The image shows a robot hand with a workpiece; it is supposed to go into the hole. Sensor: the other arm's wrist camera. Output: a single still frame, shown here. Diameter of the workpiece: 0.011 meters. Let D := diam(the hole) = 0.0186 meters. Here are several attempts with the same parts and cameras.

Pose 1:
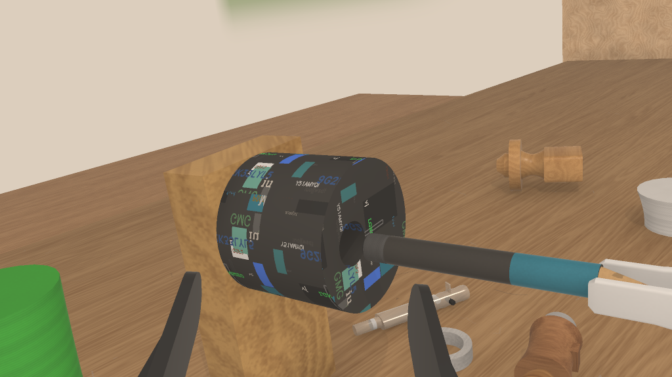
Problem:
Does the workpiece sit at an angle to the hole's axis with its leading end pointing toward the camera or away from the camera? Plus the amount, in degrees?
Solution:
0 degrees
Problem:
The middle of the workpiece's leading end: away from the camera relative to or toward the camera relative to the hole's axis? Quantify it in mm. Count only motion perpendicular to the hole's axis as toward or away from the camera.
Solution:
Away, 0.4 mm
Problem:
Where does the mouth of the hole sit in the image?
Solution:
(352, 243)
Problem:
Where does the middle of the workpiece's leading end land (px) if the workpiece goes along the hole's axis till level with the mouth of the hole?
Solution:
(353, 244)
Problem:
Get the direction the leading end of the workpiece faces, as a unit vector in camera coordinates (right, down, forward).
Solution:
[-0.82, -0.07, 0.57]

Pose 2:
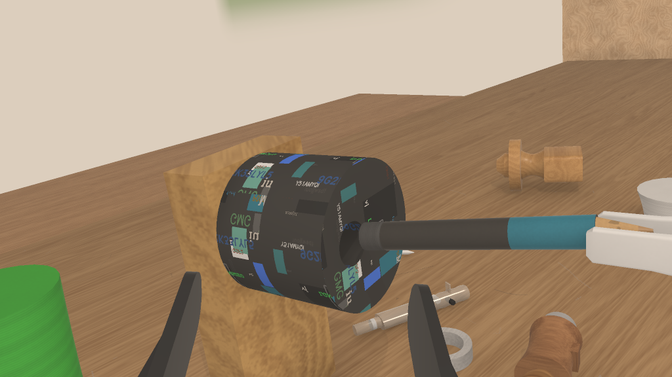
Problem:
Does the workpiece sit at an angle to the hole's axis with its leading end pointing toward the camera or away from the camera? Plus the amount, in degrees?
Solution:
Toward, 1 degree
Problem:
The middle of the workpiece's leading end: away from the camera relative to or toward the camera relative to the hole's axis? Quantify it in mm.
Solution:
Toward, 2.1 mm
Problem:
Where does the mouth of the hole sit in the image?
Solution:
(352, 243)
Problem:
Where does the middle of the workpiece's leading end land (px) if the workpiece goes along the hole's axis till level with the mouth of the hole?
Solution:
(351, 234)
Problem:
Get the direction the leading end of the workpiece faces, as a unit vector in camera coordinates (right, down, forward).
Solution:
[-0.84, 0.06, 0.54]

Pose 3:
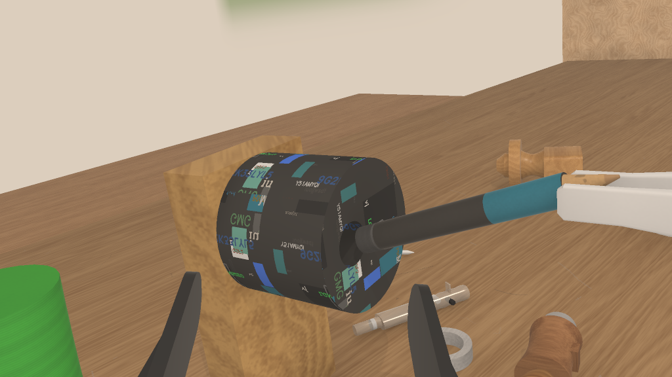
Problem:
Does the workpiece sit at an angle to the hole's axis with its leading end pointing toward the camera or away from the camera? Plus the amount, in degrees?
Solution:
Away, 9 degrees
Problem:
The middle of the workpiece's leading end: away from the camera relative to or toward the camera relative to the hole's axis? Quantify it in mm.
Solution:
Away, 4.0 mm
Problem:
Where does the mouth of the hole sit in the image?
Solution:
(352, 243)
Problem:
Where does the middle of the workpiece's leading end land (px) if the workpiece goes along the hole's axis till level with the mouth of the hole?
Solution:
(358, 239)
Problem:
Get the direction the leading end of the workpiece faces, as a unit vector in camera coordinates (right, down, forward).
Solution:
[-0.73, 0.25, 0.64]

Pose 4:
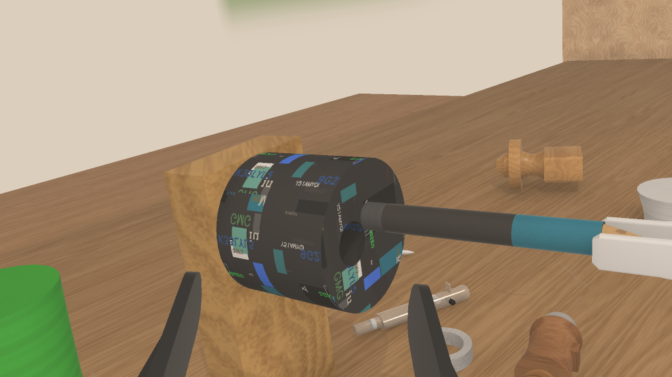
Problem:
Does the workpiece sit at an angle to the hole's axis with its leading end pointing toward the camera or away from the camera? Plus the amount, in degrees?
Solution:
Toward, 3 degrees
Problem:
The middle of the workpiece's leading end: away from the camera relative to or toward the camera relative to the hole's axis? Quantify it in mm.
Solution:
Toward, 4.9 mm
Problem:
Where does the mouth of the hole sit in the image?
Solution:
(352, 243)
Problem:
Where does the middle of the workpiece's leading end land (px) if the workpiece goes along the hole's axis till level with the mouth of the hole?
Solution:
(350, 213)
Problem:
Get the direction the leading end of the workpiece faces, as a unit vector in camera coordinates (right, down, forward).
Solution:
[-0.84, -0.06, 0.54]

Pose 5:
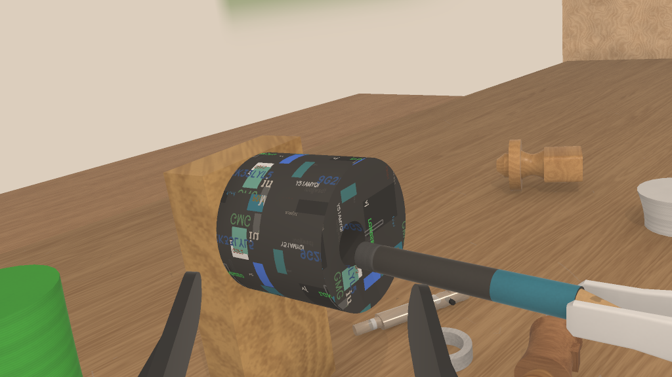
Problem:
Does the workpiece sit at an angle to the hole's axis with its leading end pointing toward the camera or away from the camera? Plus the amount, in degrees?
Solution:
Away, 5 degrees
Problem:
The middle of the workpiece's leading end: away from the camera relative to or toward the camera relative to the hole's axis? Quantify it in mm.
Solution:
Away, 2.0 mm
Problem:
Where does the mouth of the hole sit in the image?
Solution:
(352, 243)
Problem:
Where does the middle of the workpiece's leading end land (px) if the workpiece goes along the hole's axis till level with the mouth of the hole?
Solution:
(353, 253)
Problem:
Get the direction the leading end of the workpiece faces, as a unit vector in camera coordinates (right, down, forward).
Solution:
[-0.76, -0.10, 0.65]

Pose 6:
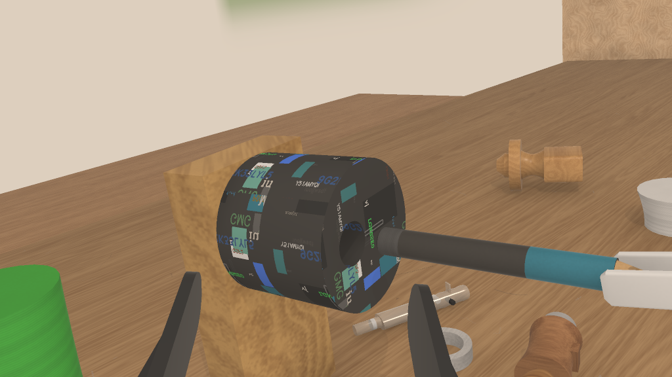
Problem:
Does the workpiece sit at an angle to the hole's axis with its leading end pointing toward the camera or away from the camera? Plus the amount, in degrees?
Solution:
0 degrees
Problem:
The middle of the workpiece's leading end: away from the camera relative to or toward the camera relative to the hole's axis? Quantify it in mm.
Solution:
Away, 4.2 mm
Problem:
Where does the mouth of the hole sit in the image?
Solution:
(352, 243)
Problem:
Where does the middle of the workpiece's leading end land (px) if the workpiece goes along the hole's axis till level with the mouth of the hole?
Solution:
(359, 237)
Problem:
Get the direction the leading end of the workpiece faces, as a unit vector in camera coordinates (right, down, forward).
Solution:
[-0.81, -0.08, 0.58]

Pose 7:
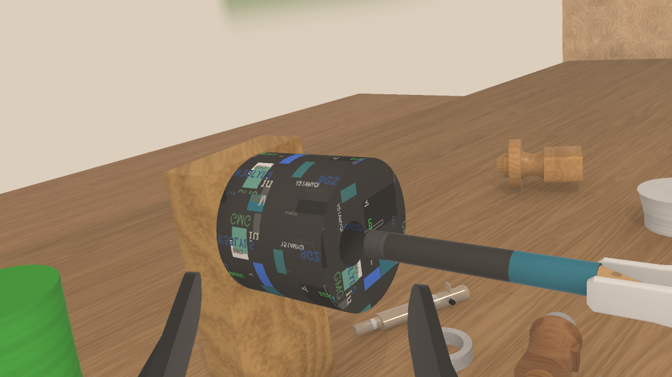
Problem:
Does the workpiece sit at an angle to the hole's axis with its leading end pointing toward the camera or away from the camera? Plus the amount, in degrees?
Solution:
0 degrees
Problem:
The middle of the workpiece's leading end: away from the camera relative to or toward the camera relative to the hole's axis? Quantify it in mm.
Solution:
Away, 1.0 mm
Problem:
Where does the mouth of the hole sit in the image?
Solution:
(352, 243)
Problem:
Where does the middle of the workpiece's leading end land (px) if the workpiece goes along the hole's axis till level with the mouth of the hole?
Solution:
(354, 240)
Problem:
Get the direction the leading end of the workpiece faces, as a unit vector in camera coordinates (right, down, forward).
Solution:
[-0.81, -0.08, 0.58]
